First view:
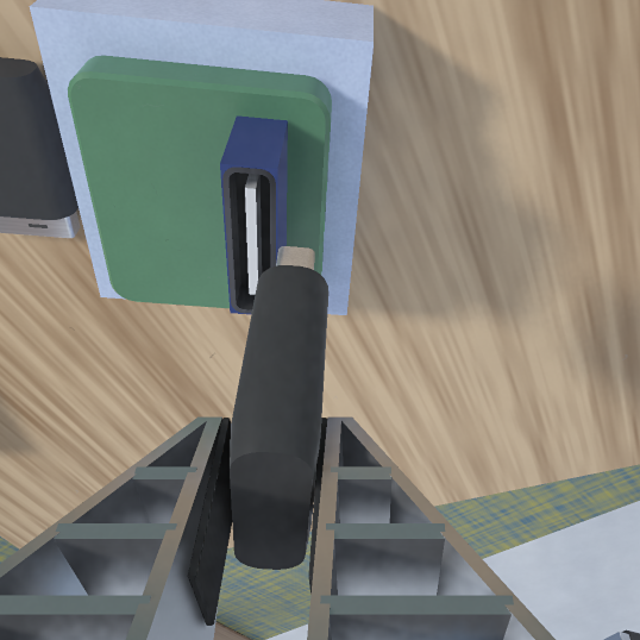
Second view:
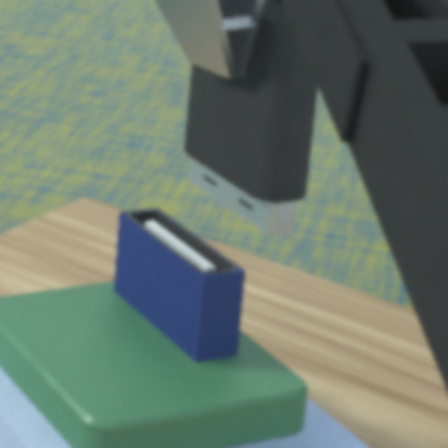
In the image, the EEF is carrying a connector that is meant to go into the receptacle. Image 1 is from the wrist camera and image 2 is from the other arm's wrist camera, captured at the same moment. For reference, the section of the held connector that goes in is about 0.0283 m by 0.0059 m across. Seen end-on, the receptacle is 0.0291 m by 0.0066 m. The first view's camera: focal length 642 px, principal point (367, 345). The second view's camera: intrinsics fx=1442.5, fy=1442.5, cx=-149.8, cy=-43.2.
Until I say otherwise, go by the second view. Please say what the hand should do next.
Shift the connector 11 mm to the left and 1 mm away from the viewer. Then slide it straight in.
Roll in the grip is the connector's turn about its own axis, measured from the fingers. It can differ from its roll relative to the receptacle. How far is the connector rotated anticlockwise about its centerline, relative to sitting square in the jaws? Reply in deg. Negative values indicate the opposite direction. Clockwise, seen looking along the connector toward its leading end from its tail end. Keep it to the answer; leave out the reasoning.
-7
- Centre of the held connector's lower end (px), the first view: (293, 313)
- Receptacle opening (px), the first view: (251, 247)
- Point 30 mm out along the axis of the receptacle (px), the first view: (223, 369)
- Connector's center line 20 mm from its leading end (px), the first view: (284, 398)
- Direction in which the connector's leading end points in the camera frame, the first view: [-0.01, -0.69, 0.72]
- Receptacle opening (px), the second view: (179, 240)
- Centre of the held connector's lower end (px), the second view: (239, 205)
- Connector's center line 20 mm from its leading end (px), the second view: (248, 108)
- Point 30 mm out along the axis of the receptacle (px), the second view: (191, 95)
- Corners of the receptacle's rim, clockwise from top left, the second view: (127, 213), (155, 210), (236, 268), (206, 273)
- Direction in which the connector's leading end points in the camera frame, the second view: [-0.04, 0.98, 0.22]
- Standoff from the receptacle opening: 9 mm
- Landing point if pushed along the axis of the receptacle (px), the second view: (235, 248)
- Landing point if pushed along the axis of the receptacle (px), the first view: (298, 281)
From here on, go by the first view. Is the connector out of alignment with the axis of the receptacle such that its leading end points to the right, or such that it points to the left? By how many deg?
Left, 1 degree
